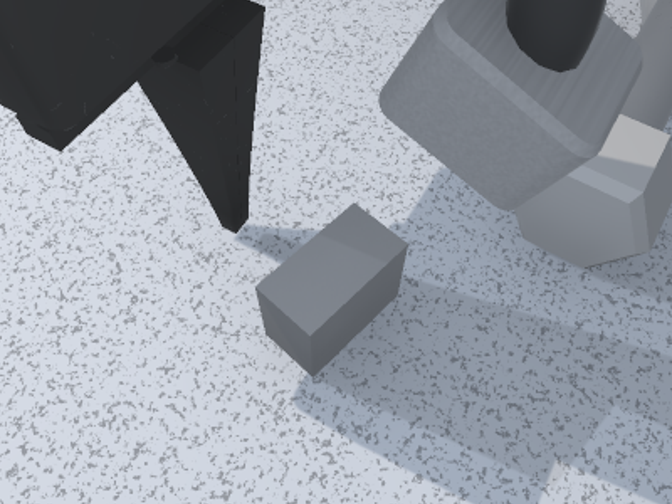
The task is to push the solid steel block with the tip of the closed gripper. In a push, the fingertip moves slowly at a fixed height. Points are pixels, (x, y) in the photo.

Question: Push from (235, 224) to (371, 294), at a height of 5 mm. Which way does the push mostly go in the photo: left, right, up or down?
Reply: right

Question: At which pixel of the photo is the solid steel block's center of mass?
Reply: (333, 291)

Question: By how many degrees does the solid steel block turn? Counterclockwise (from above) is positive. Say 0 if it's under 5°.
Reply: -50
